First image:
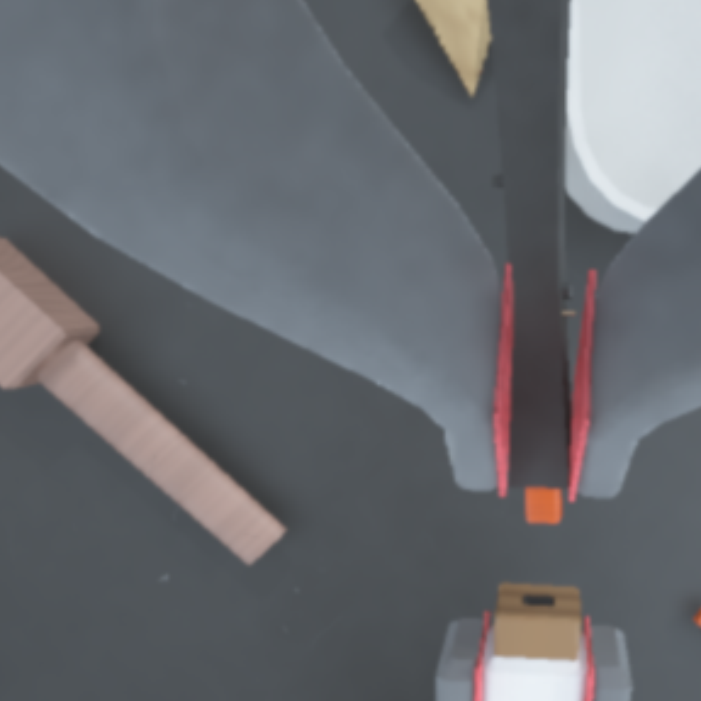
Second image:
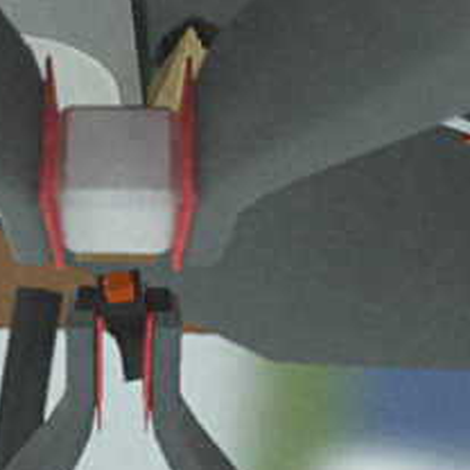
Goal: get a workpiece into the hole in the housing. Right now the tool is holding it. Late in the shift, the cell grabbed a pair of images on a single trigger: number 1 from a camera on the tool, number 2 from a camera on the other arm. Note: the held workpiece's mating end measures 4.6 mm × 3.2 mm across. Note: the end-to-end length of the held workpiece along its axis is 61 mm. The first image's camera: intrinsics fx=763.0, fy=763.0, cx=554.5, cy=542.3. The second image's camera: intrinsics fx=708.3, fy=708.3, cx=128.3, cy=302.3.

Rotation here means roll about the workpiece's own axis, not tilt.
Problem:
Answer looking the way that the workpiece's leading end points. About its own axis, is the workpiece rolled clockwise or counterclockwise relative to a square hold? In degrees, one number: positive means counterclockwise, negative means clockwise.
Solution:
-8

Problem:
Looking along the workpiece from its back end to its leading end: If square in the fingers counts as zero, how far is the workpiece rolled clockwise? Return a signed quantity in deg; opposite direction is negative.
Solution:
8

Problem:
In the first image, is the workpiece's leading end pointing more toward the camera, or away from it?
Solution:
Away

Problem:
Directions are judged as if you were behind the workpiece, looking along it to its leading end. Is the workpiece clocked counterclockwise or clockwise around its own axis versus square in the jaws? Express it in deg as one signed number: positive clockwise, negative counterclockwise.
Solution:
8
